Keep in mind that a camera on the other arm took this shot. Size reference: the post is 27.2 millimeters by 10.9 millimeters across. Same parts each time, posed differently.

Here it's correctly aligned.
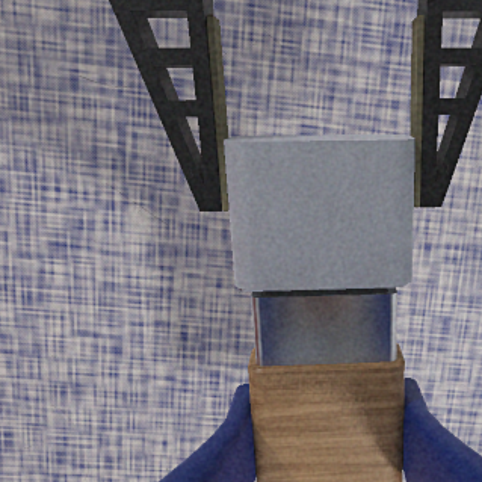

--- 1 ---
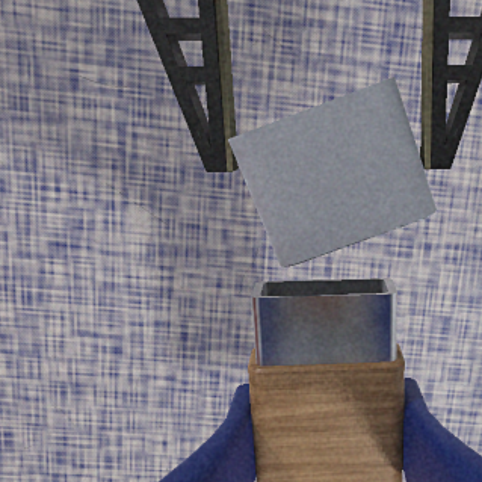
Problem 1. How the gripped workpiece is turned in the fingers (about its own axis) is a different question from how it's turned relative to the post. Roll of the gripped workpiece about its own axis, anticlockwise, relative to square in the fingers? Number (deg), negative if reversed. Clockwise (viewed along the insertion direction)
0

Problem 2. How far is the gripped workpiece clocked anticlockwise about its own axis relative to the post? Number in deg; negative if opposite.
-2

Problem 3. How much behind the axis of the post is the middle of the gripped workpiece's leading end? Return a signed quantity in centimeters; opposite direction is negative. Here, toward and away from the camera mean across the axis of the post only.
0.95

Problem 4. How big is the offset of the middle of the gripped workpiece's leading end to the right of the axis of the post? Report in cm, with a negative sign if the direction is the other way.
0.67

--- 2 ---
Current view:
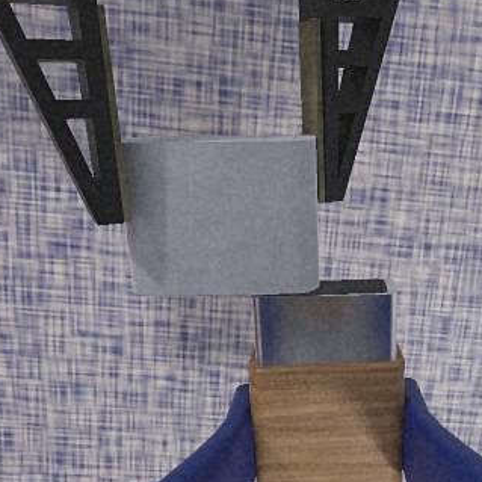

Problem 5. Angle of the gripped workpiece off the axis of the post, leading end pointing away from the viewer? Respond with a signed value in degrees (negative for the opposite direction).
0

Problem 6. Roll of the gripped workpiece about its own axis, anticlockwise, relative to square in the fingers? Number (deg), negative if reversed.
-28

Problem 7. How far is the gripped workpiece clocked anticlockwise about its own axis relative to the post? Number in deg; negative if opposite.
-1

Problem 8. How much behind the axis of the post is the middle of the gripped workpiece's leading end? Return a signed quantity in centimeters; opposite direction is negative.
-0.12

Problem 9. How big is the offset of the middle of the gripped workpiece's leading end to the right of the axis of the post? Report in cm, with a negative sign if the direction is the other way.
-1.74

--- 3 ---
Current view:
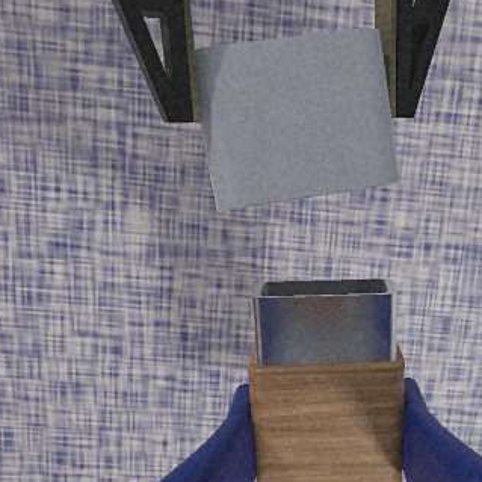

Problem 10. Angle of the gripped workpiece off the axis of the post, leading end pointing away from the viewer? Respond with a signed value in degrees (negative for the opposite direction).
-8

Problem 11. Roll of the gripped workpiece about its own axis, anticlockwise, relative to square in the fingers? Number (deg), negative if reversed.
-16

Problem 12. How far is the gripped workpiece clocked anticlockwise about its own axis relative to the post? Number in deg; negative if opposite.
5

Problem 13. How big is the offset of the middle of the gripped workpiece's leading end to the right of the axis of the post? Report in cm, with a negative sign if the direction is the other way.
-0.24

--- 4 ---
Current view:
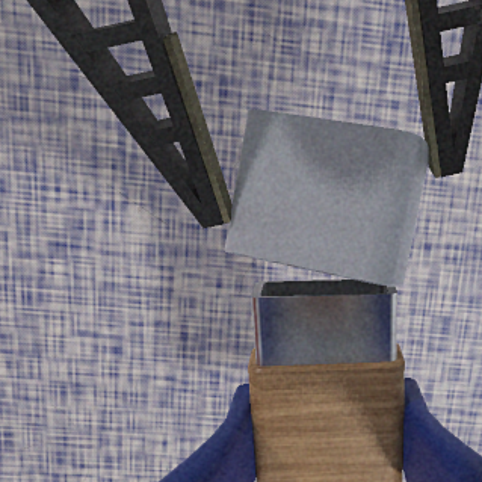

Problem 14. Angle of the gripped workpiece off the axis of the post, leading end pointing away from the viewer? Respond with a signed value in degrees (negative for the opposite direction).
-12

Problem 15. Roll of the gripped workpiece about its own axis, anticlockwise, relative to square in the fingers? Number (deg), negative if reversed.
-17

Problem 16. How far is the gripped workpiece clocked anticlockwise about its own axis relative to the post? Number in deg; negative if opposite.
-22

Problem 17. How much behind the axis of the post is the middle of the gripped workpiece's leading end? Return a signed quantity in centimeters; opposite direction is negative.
-0.17

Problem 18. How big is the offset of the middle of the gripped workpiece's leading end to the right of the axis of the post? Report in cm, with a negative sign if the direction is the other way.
-0.18

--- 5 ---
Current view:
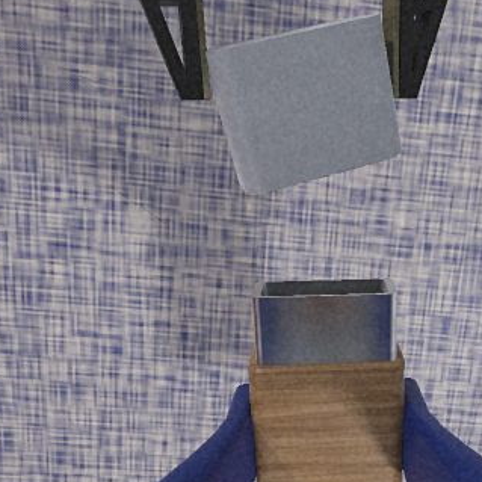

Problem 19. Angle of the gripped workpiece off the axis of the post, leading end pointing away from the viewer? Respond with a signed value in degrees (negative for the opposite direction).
8

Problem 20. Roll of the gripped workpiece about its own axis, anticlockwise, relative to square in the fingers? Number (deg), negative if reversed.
0

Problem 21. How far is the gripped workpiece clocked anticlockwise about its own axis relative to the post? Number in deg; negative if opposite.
14

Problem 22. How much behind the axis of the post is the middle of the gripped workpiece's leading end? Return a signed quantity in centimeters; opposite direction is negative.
1.52

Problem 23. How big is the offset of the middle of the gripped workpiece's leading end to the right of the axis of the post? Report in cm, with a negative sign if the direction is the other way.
-0.01

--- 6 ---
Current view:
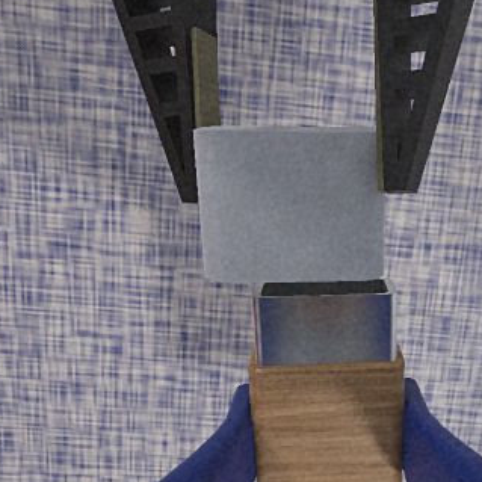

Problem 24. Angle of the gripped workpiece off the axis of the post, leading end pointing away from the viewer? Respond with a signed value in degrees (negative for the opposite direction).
0

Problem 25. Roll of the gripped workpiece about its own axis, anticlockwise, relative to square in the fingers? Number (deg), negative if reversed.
26

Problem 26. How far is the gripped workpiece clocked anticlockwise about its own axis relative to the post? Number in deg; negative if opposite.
1

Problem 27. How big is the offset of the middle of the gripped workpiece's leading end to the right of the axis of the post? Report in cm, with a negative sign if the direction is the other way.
-0.53

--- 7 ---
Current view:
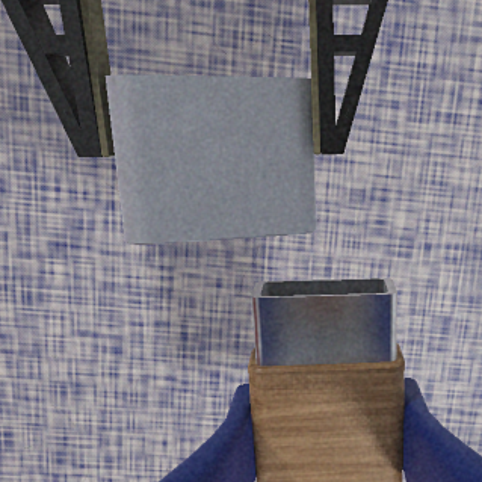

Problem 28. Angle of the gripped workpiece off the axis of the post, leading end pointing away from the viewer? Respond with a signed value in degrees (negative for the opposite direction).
-3

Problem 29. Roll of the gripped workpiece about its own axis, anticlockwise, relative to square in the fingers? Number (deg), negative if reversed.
17

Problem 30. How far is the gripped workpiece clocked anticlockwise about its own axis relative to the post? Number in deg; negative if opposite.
16

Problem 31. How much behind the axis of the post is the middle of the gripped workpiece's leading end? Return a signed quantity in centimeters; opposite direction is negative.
-0.12

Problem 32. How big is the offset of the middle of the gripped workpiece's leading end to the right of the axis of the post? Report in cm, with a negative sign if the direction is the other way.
-1.82
